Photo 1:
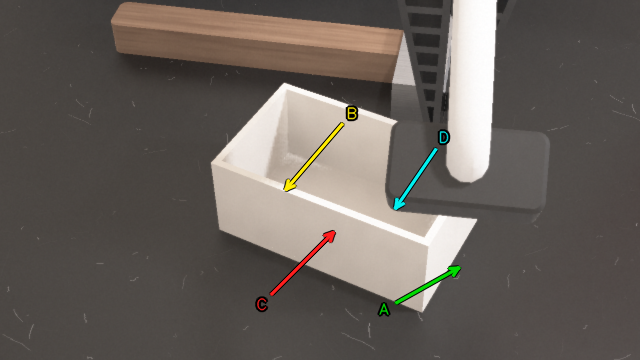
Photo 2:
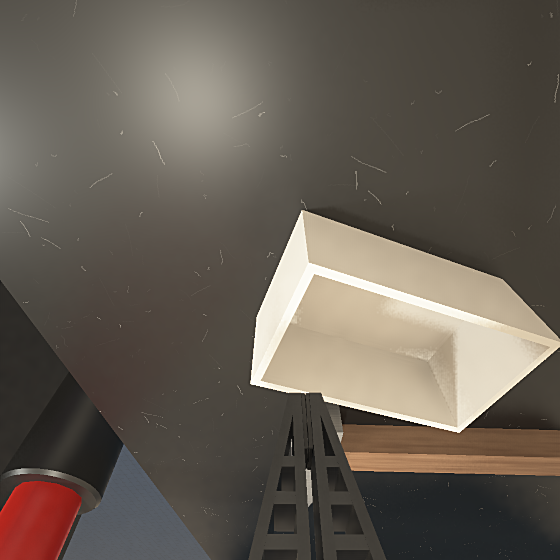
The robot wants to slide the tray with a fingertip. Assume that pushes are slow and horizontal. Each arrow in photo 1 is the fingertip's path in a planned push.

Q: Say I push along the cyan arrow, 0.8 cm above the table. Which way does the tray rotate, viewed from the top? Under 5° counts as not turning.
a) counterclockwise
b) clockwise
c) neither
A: b
